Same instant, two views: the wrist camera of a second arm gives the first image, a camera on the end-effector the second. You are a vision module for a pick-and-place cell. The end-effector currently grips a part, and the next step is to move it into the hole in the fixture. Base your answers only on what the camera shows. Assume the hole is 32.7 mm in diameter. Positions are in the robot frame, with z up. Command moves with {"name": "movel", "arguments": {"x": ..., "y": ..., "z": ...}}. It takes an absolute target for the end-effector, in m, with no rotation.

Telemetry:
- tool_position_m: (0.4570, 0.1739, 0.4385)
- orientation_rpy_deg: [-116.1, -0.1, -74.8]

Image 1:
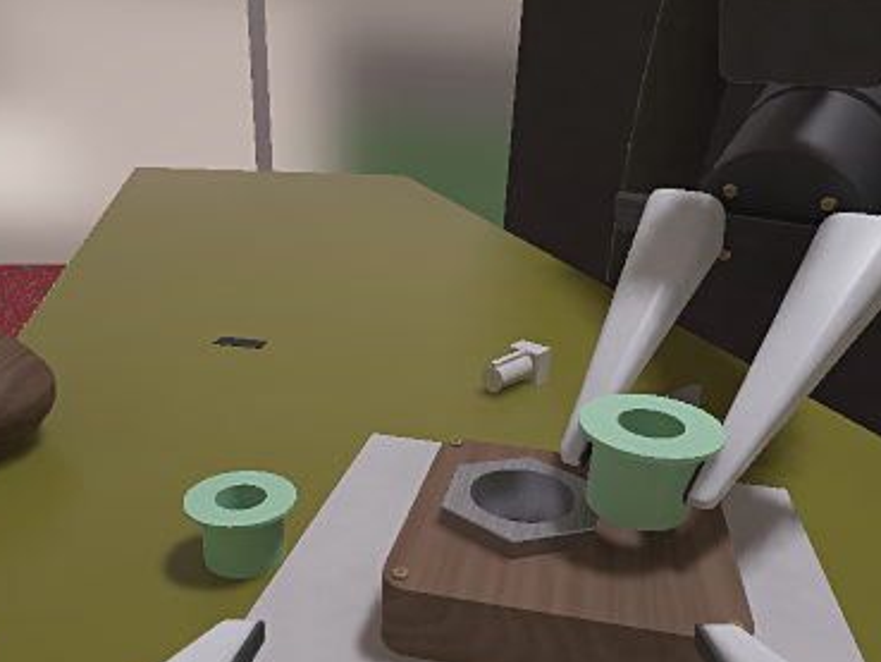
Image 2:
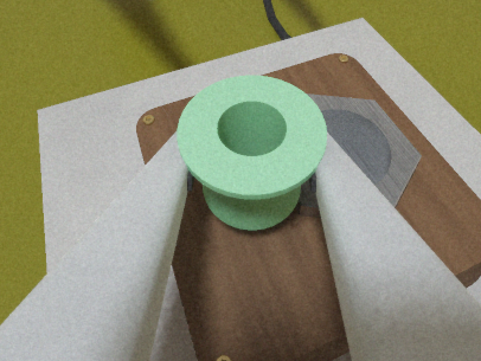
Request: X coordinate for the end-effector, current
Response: 0.4570

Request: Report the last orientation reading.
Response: [-116.1, -0.1, -74.8]

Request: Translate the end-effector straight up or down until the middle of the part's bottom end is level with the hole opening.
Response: {"name": "movel", "arguments": {"x": 0.4570, "y": 0.1739, "z": 0.4365}}
